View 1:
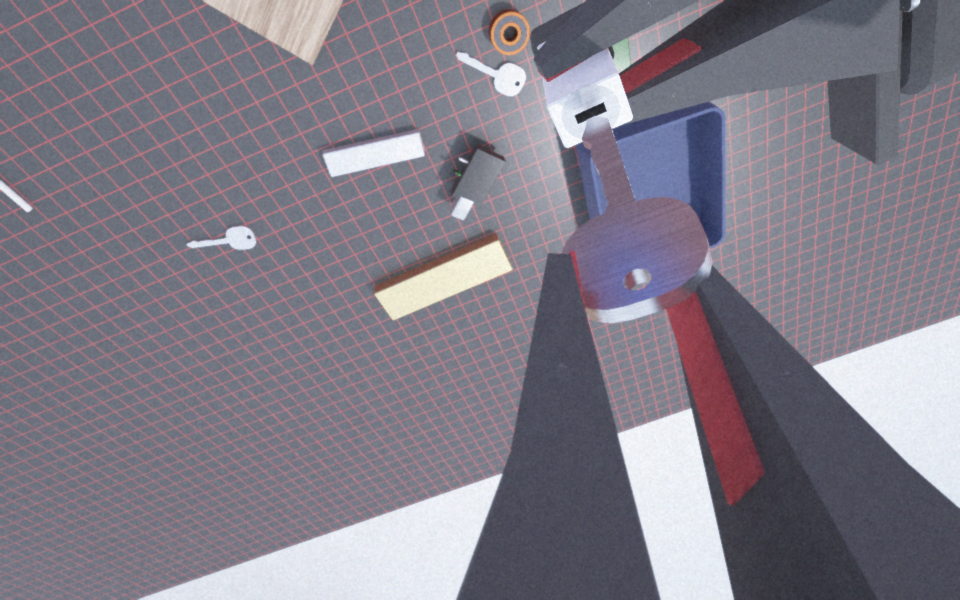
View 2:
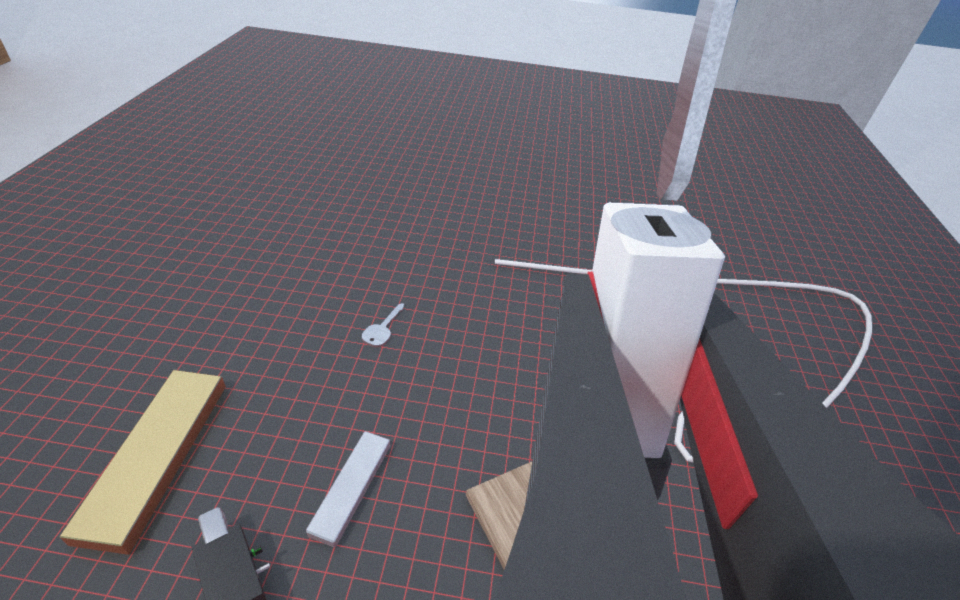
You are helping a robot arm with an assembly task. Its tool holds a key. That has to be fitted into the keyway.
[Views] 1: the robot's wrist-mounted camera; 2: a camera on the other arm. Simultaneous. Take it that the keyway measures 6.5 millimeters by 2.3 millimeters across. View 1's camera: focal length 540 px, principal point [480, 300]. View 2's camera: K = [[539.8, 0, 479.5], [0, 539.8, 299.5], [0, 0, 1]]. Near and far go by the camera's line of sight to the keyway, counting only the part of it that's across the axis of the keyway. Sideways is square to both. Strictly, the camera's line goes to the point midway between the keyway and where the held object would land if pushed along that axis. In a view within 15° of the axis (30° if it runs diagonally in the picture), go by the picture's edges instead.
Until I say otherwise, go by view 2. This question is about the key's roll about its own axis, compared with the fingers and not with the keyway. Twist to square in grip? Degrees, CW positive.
+30°
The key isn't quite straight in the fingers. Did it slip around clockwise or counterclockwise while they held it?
It slipped around counterclockwise, 30 degrees.
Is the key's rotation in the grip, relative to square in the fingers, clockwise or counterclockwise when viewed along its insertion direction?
Counterclockwise
